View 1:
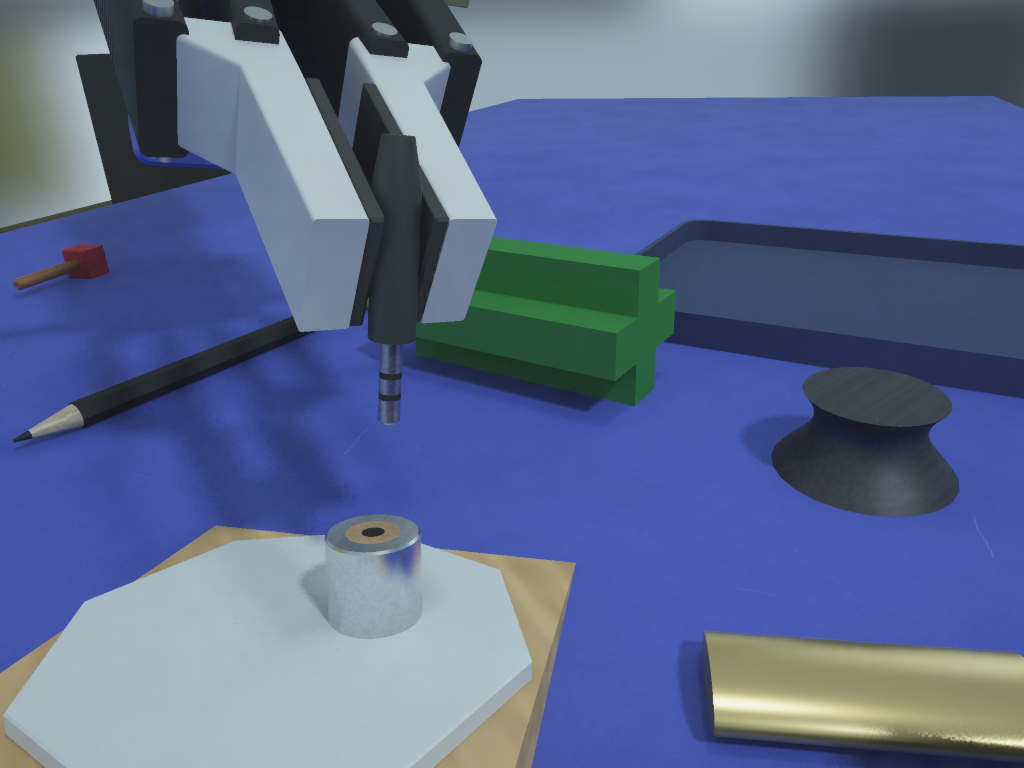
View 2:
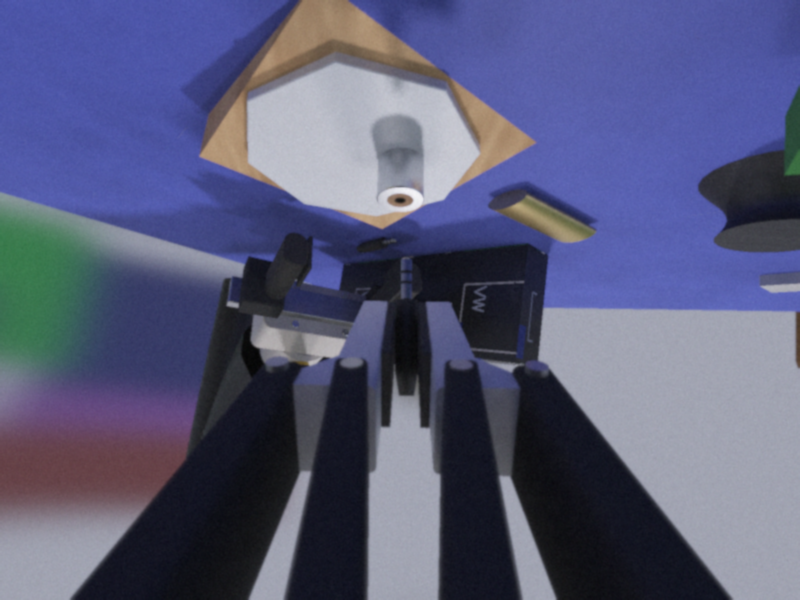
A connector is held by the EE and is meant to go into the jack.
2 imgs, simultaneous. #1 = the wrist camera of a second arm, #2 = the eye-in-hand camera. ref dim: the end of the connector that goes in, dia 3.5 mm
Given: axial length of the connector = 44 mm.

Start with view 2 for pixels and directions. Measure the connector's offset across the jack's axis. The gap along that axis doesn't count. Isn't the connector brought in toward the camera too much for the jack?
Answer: No
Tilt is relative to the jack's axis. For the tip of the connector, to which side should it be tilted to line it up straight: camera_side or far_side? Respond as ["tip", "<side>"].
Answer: ["tip", "far_side"]
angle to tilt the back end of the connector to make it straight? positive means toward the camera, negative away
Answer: +7°
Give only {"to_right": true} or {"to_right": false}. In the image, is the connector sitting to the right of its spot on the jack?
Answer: {"to_right": true}
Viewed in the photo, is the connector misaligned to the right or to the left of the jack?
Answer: Right
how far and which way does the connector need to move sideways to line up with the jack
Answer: 2 mm left
